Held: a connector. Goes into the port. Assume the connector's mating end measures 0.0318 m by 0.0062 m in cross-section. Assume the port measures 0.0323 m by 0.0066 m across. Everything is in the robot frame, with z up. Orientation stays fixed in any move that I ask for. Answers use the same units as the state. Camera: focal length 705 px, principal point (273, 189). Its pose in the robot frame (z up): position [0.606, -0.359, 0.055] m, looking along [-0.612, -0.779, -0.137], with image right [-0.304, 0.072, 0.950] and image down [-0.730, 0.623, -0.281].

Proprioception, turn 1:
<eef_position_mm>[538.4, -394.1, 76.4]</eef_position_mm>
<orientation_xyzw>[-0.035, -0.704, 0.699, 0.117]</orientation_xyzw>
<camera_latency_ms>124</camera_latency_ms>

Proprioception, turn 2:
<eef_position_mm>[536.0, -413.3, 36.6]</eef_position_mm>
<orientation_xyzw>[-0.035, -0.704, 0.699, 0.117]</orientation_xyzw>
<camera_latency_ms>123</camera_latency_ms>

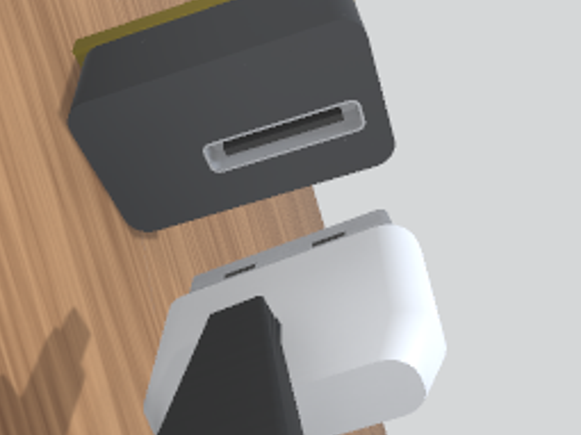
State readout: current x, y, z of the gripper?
[536.0, -413.3, 36.6]
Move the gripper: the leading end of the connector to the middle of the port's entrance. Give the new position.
[528.5, -455.8, 36.7]
